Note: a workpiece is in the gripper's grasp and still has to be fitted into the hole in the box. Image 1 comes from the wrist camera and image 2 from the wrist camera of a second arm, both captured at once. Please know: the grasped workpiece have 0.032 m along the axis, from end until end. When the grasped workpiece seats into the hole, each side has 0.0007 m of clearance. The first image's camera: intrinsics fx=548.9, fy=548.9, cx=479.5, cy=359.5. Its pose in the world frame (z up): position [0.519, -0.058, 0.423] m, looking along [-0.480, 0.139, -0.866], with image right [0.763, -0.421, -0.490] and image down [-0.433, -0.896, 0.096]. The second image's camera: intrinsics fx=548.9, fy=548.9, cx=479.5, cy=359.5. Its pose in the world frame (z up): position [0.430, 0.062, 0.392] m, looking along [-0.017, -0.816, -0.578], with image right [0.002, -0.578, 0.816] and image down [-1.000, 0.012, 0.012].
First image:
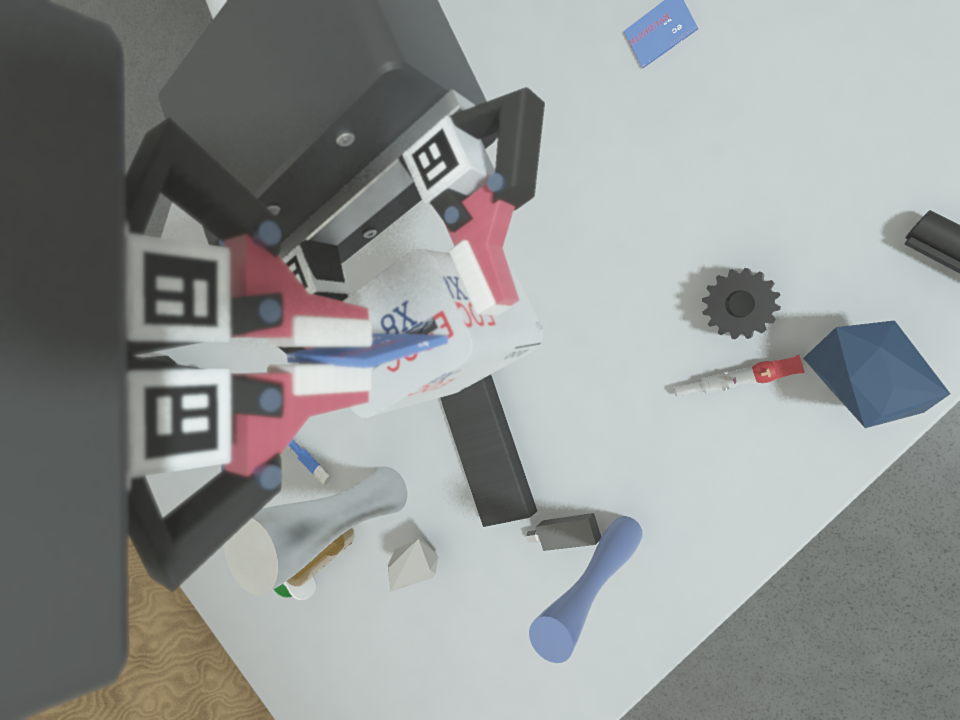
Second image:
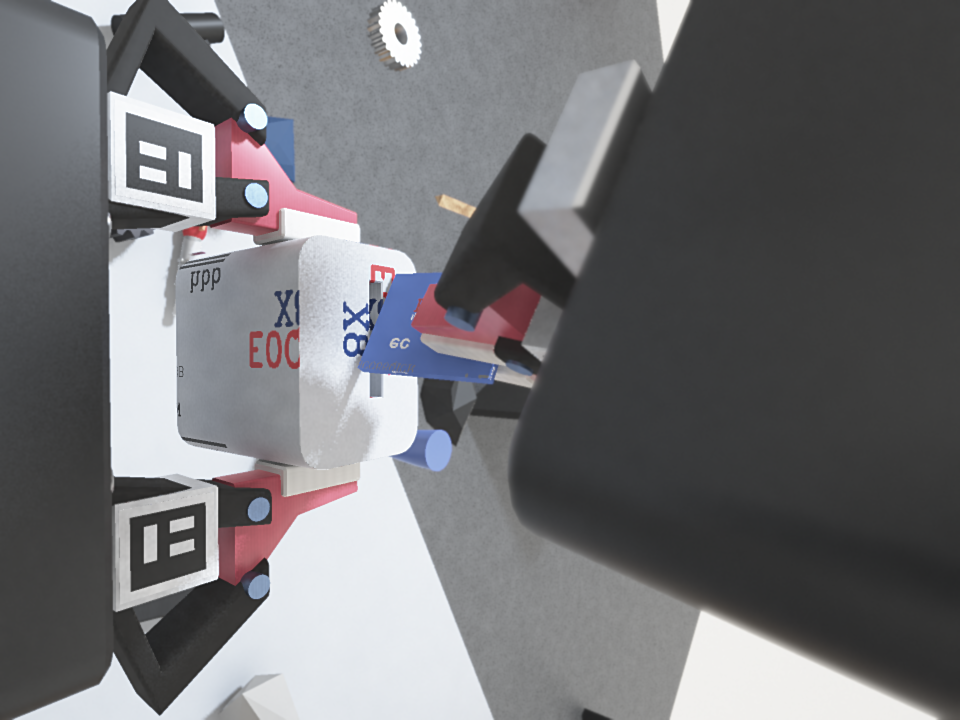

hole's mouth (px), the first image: (401,343)
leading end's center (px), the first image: (410,338)
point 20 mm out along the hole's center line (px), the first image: (350,349)
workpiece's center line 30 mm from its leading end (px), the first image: (331,359)
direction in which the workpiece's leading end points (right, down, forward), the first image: [0.49, -0.19, 0.85]
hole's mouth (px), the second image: (376,339)
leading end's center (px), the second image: (379,321)
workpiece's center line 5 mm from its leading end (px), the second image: (397,321)
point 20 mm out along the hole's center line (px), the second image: (447,338)
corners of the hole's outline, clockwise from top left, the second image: (370,281), (381,283), (382,396), (370,398)
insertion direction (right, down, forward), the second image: [-0.82, -0.01, 0.58]
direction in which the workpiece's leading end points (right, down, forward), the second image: [-0.86, -0.06, 0.50]
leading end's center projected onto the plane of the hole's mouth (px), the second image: (377,321)
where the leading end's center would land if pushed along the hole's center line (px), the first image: (412,337)
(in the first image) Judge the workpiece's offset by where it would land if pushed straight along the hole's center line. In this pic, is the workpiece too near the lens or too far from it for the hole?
Too near
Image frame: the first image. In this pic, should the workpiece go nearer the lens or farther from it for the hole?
Farther
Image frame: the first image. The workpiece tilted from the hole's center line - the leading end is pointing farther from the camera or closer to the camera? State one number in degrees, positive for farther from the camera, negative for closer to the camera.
-1.0
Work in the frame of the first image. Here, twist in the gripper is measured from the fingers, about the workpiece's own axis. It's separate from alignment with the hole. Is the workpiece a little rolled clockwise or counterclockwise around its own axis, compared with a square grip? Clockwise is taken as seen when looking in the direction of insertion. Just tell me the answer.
clockwise
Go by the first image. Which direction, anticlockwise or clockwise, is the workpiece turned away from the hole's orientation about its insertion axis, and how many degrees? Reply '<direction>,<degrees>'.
clockwise,28.5
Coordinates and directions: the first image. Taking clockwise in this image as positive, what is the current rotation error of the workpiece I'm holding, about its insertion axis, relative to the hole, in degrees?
+28.5°
